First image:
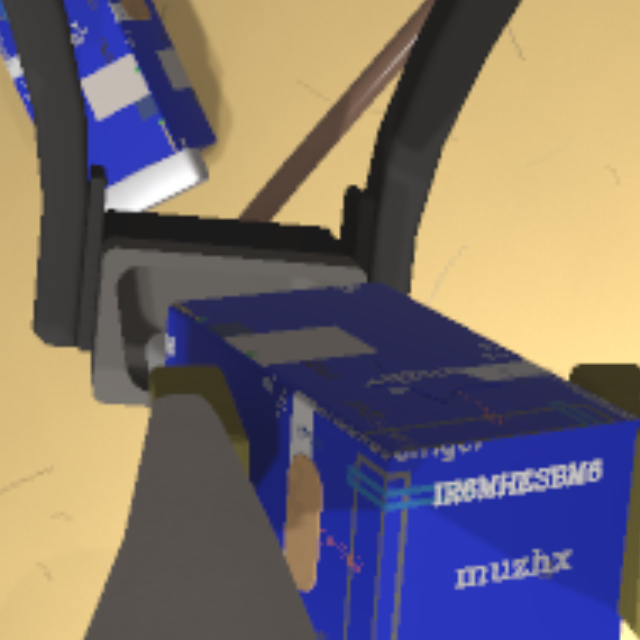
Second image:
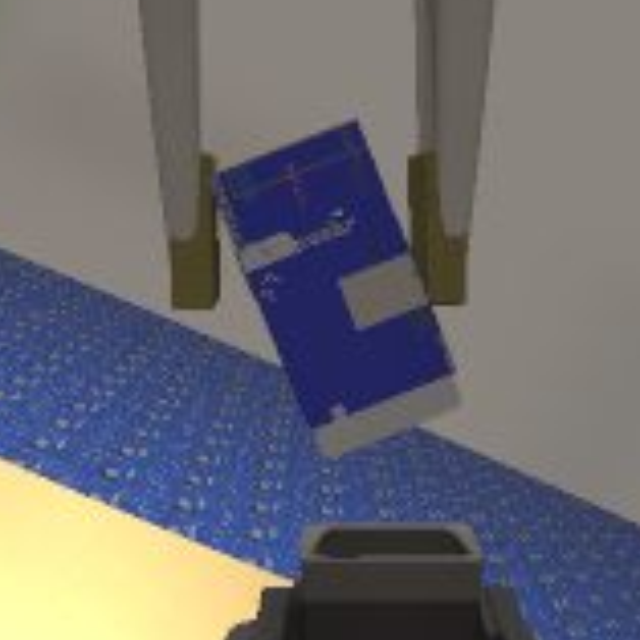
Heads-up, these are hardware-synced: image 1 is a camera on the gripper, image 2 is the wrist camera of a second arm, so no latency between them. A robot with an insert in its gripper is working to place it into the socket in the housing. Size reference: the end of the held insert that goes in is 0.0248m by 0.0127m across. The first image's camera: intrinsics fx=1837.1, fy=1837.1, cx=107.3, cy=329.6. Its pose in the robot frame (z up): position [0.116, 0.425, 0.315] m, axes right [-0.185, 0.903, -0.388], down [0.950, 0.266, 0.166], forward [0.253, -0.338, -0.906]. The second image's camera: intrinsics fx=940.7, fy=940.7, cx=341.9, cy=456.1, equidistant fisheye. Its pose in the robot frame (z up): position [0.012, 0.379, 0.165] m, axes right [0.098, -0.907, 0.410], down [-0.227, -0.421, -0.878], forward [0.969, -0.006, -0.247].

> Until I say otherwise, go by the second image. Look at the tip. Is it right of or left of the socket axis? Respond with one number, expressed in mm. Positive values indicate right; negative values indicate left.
-0.1
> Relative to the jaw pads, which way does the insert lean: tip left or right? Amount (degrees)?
Right, 21°
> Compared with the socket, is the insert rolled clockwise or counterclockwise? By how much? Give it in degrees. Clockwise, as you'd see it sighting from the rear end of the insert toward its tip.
Counterclockwise, 4°
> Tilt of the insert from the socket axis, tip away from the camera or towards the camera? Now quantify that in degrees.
Towards, 2°
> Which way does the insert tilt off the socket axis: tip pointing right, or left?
Right
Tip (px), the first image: (246,377)
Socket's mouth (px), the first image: (228,336)
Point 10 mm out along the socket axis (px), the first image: (236,356)
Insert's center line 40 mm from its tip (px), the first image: (451,522)
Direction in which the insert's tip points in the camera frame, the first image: [-0.38, -0.29, 0.88]
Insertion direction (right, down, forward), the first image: [-0.02, -0.22, 0.97]
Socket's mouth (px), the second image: (389,541)
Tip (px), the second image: (390,427)
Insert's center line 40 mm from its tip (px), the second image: (301,205)
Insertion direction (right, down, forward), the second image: [0.00, 0.96, 0.26]
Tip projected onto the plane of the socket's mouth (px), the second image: (388,542)
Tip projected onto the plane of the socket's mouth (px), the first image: (230,333)
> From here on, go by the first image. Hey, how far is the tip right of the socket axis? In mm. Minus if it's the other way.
0.2
